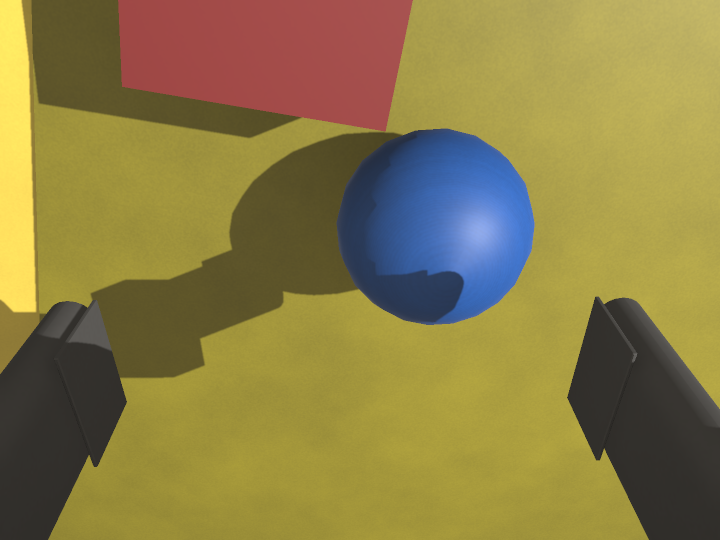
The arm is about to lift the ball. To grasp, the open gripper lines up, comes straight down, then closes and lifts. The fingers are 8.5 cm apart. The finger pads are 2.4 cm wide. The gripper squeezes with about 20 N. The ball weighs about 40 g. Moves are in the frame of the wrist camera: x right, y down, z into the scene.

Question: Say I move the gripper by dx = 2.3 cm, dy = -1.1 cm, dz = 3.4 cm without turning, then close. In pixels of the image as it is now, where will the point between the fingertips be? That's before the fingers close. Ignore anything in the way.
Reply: (447, 288)

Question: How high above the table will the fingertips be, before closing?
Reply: 4.2 cm

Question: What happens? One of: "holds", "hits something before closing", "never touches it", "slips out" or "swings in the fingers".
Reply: slips out
